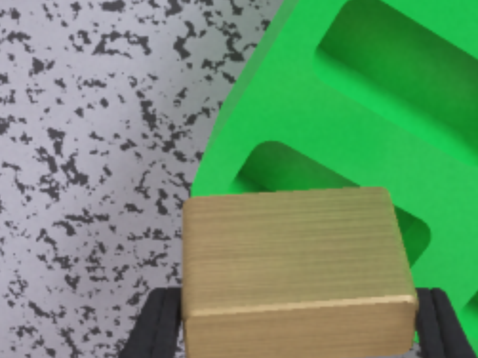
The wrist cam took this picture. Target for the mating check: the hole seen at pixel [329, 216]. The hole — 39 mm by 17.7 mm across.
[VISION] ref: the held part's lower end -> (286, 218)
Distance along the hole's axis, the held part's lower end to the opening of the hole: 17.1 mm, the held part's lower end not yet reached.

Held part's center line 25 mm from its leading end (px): (301, 330)
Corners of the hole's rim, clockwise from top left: (263, 131), (440, 230), (390, 293), (218, 203)
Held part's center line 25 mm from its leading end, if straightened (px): (272, 306)
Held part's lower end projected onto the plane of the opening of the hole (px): (294, 172)
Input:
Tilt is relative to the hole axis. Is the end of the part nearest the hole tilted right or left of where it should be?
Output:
left
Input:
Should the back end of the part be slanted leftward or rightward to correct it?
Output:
It should be slanted leftward.
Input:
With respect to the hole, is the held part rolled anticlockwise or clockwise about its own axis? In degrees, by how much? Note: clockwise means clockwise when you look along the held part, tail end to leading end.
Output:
Anticlockwise, 30°
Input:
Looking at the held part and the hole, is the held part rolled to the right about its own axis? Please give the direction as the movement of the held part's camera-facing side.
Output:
No
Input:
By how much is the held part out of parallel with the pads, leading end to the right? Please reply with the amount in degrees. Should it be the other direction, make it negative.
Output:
-6
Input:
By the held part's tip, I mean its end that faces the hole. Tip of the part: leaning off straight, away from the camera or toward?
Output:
Toward
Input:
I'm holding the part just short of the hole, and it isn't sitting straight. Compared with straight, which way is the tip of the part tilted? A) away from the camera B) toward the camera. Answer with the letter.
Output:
B
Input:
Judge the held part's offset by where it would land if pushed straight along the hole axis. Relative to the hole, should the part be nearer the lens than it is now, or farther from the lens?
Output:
Farther
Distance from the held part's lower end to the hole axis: 0.0116 m
